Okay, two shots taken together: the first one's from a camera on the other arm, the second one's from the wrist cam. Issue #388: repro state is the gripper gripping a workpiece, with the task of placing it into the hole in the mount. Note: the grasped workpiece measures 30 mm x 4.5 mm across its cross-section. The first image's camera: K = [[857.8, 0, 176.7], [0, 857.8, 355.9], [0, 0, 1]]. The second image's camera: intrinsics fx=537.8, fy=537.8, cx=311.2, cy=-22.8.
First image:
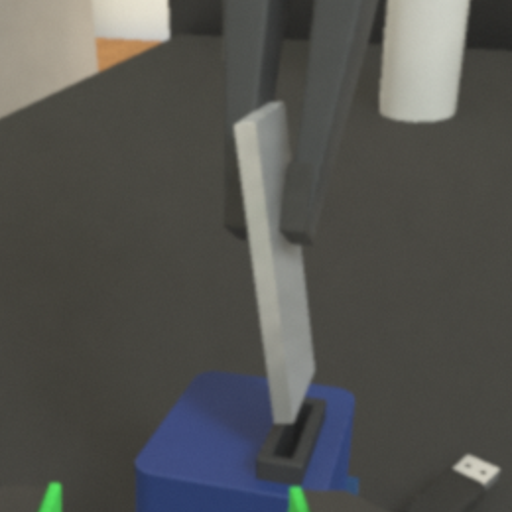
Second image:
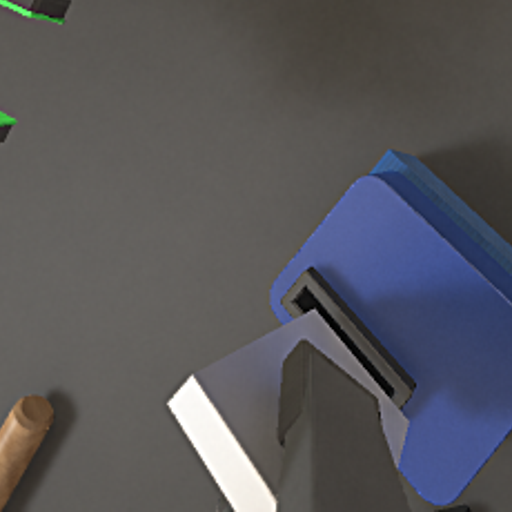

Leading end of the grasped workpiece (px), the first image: [295, 395]
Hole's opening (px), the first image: [293, 426]
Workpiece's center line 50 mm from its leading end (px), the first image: [271, 201]
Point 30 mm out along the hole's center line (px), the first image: [301, 314]
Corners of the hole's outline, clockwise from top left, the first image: [295, 399], [314, 402], [291, 457], [271, 454]
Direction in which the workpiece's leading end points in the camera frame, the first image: [0.16, 0.92, 0.37]
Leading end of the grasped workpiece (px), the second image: [353, 369]
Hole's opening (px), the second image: [342, 345]
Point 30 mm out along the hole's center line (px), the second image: [299, 396]
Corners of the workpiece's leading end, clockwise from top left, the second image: [314, 308], [409, 421], [396, 439], [302, 323]
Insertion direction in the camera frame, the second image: [0.33, 0.28, 0.90]
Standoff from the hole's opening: 6.0 mm
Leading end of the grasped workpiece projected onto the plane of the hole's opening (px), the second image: [359, 360]
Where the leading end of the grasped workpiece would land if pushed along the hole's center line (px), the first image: [294, 417]
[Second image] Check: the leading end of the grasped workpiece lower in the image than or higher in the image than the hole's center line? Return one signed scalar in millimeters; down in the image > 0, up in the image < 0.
2.7
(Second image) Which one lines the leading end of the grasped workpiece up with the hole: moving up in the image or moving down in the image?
Up
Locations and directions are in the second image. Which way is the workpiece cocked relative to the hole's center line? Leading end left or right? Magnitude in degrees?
Left, 5 deg
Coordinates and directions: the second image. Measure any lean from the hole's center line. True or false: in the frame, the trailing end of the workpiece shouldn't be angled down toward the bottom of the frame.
False
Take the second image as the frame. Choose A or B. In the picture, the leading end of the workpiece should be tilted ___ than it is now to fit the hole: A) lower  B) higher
B
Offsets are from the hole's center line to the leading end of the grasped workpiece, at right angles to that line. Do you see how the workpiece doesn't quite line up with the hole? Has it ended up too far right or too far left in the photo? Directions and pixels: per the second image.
It's ended up too far right.
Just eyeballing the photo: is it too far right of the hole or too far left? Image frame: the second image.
It's too far right.
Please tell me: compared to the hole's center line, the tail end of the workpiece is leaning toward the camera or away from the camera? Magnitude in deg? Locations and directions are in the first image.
0 deg
